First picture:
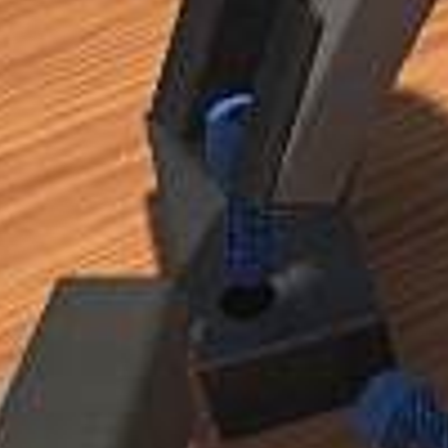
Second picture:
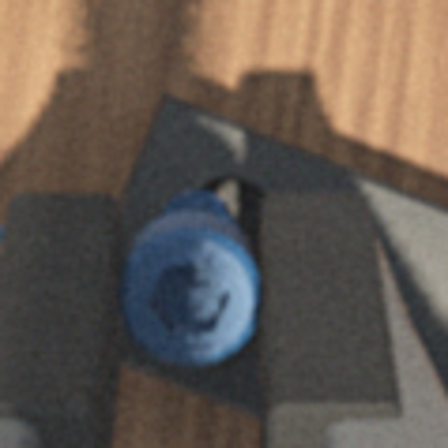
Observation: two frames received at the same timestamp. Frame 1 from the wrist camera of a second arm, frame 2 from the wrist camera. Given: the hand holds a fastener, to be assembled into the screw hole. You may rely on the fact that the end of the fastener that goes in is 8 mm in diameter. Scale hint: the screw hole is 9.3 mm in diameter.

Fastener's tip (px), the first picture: [252, 270]
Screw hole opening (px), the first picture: [248, 298]
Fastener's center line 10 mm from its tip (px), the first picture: [251, 217]
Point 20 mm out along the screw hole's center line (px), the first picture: [219, 205]
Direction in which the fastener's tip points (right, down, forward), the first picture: [-0.08, 0.81, 0.58]
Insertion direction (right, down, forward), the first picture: [0.10, 0.72, 0.69]
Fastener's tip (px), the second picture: [197, 225]
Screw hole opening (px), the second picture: [229, 218]
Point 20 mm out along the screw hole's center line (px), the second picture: [229, 216]
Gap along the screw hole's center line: 8.0 mm
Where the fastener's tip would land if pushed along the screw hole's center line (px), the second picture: [199, 225]
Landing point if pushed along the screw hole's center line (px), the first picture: [263, 307]
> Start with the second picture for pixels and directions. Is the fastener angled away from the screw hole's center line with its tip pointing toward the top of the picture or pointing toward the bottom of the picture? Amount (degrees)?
13 deg up
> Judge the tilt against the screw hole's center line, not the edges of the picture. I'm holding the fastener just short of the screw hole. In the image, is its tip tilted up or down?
Up
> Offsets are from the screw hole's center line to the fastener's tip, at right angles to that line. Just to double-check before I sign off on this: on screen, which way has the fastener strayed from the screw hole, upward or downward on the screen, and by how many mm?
Downward, 0.8 mm
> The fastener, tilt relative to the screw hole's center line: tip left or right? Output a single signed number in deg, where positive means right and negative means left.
0
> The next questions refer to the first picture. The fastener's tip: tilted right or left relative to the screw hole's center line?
Left
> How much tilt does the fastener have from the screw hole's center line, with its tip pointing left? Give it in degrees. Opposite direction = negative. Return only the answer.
12
